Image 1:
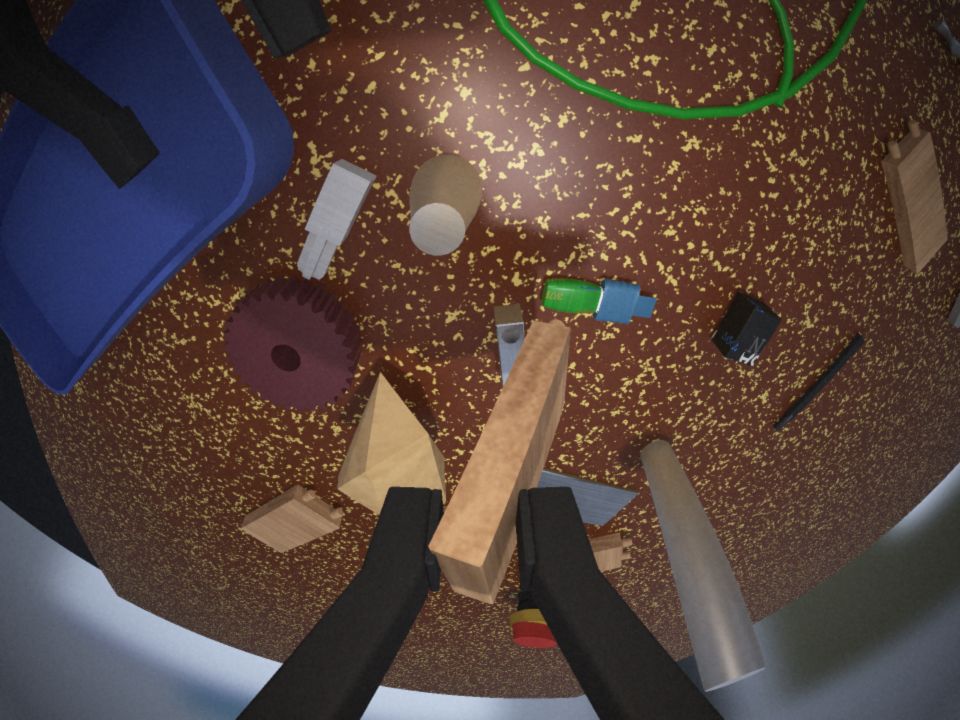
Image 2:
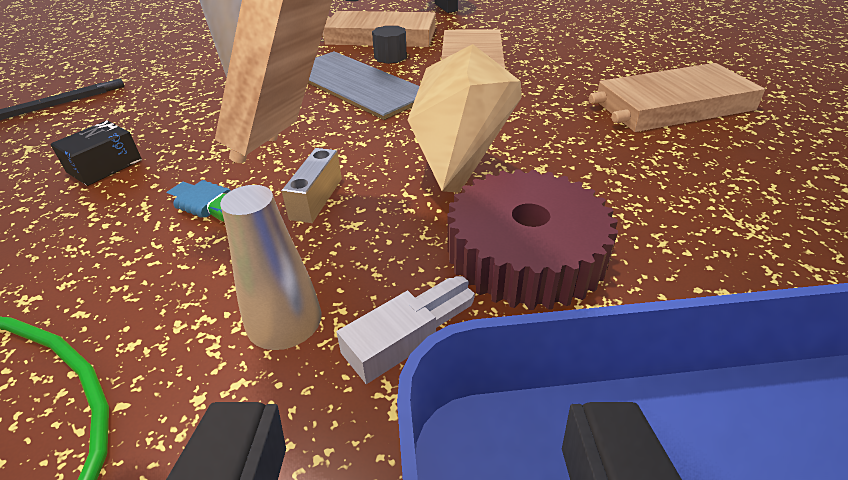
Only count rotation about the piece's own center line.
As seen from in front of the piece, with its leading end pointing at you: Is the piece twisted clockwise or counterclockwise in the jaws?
clockwise
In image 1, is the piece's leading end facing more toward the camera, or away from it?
away
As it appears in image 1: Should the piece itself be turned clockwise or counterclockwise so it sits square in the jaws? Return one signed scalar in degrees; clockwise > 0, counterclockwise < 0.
5
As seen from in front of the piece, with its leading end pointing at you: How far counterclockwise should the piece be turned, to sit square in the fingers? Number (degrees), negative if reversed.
5
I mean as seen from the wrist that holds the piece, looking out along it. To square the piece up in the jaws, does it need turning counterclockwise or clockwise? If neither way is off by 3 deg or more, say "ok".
clockwise
